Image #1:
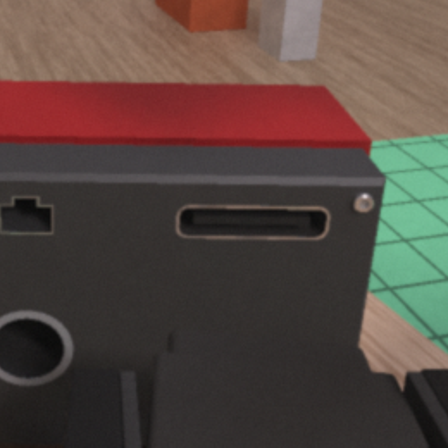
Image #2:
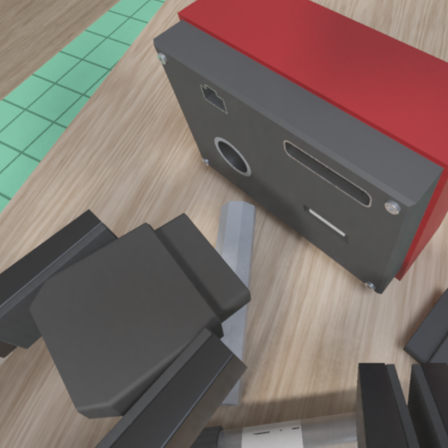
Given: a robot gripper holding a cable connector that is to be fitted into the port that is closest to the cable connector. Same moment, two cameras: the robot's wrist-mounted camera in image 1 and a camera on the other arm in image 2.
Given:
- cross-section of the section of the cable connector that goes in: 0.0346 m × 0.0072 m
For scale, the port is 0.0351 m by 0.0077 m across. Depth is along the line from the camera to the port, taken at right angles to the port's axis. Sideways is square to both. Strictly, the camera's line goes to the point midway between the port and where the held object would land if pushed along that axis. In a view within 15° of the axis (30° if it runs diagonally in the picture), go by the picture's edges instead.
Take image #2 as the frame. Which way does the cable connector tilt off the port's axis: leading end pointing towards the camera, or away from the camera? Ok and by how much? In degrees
away, 5°
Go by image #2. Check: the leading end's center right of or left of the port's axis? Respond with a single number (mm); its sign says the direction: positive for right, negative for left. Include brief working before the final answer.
Leading end at (215, 254), port at (325, 172)
Gap along the axis ≈ 42.4 mm
Pushed straight in, it lands at (307, 161)
Its miss has a component of 20.3 px left
Scale that way ≈ 3.02 px/mm
Offset = 20.3 / 3.02 = 6.7 mm
=> -6.7
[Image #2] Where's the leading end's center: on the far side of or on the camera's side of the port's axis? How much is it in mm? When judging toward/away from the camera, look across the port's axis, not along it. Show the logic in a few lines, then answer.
Image #2: leading end at (215, 254), port at (325, 172)
Image #1: leading end at (263, 354), port at (252, 222)
Let g be the gap along the axis, d the offset away from image #2's camera, and s the offset to the right in image #2
s ≈ -6.7 mm
In image #2 it looks 39.6 mm out along the axis: 0.9 g + 0.43 d + 0.01 s = 39.6
In image #1 it looks -7.0 mm across the axis (right is positive): -0.74 d + 0.67 s = -7.0
Solving: g = 42.5 mm, d = 3.4 mm
=> far side, 3.4 mm
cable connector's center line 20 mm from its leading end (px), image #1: (278, 432)
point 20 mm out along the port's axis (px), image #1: (274, 275)
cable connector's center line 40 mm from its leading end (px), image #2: (80, 345)
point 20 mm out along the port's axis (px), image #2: (285, 215)
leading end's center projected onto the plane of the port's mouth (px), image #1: (221, 223)
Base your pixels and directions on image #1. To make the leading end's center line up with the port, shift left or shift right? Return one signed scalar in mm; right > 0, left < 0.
7.1
